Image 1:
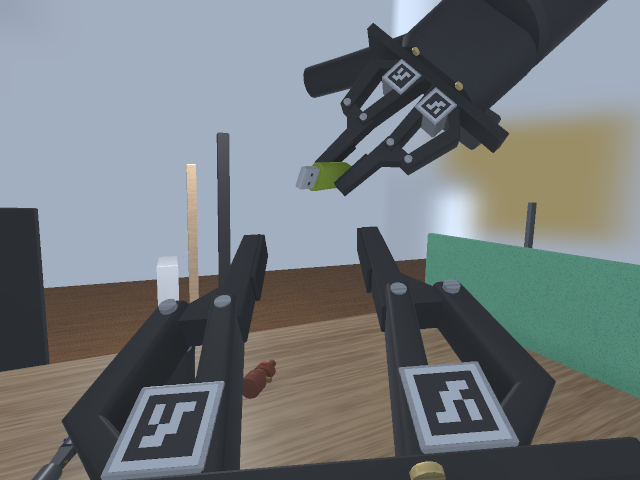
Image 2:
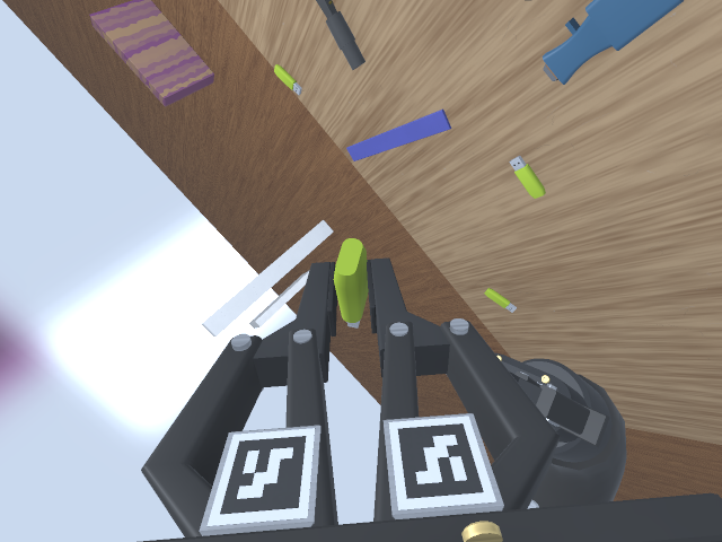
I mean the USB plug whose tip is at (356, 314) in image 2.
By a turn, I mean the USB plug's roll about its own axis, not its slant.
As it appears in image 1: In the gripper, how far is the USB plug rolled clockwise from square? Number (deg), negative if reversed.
-17

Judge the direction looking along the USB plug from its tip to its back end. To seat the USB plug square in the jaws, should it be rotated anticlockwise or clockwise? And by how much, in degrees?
clockwise, 17 degrees

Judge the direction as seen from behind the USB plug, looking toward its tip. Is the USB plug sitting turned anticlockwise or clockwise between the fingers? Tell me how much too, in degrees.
clockwise, 17 degrees

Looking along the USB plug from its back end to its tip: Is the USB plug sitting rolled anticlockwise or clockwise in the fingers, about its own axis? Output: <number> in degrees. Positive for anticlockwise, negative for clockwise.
-17
